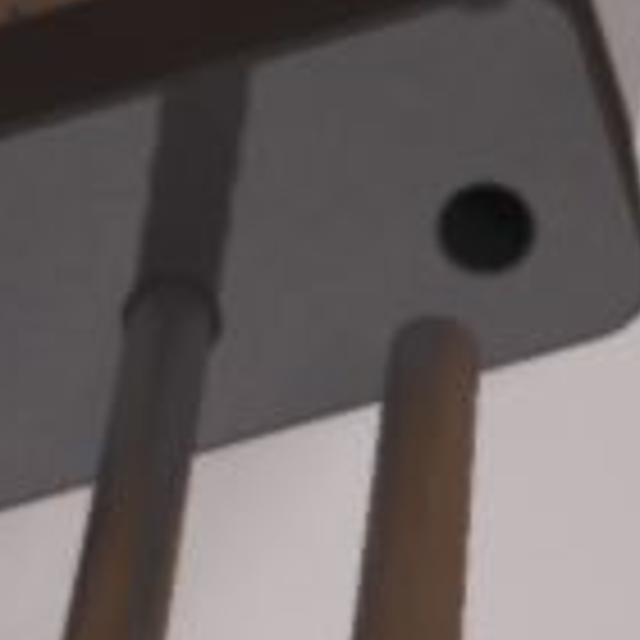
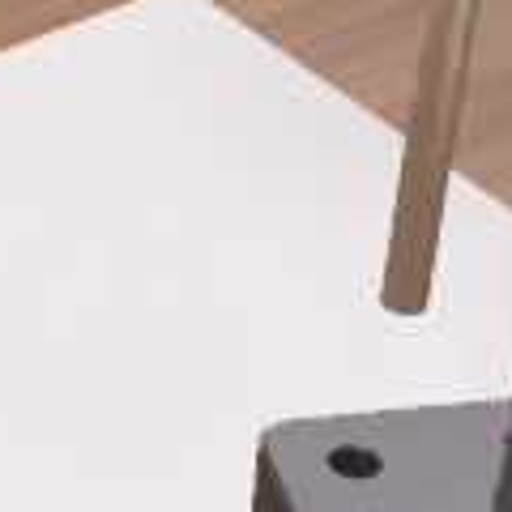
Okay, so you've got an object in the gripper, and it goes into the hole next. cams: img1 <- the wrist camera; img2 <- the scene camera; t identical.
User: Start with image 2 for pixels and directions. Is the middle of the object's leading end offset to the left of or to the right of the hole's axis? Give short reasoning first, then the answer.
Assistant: Tip at (403, 302), hole at (354, 461)
Gap along the axis ≈ 21.1 mm
Pushed straight in, it lands at (384, 464)
Its miss has a component of 30.2 px to the right
Scale that way ≈ 9.49 px/mm
Offset = 30.2 / 9.49 = 3.2 mm
Final answer: Right
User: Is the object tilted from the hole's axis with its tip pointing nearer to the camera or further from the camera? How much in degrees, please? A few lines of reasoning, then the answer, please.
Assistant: If it were straight, the object would be seen about 55° from end-on
It's seen about 55° from end-on
Its back end leans 55 - 55 = 0°
Final answer: 0°
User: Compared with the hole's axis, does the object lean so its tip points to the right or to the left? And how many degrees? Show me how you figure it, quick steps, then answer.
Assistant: Tip at (403, 302)
30 mm back along its center line: (443, 60)
If it were straight, that would be at (431, 59)
The difference has a component of 11.6 px to the right
At about 10.0 px/mm, that's 11.6 / 10.0 = 1.2 mm
Its back end leans asin(1.2 / 30) = 2° that way, so its tip points to the left
Final answer: Left, 2°
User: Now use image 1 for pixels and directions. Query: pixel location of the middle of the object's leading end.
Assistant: (434, 358)
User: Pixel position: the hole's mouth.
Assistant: (486, 229)
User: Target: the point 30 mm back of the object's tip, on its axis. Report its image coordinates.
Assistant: (411, 591)
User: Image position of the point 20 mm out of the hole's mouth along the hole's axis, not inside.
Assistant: (492, 351)
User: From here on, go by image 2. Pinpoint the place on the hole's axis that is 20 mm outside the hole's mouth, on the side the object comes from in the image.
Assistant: (371, 308)
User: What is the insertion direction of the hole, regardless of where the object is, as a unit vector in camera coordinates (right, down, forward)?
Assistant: [-0.04, 0.84, 0.55]
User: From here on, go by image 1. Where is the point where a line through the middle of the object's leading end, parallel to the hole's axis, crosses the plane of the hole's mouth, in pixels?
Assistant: (432, 229)
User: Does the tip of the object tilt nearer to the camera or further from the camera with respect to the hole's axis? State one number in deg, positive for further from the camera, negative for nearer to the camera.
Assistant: 0
